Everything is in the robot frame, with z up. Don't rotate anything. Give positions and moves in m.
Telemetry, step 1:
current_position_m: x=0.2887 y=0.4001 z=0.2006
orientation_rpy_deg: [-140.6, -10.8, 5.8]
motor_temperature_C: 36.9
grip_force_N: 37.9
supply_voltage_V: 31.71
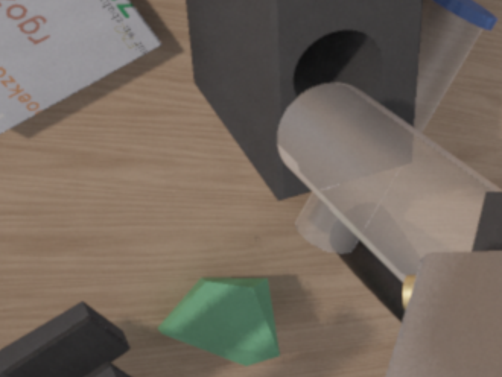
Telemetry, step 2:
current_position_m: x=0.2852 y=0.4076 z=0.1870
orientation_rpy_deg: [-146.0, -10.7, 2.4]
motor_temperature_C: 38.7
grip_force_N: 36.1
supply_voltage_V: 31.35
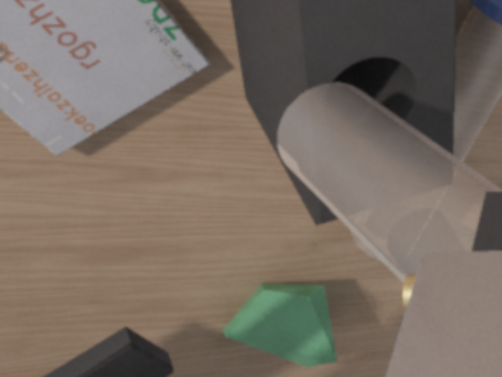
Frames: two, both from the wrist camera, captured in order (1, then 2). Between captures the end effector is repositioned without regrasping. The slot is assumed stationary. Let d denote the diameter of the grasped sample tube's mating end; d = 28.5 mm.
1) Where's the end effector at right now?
x=0.2852 y=0.4076 z=0.1870
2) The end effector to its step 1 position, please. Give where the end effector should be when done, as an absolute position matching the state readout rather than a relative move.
x=0.2887 y=0.4001 z=0.2006
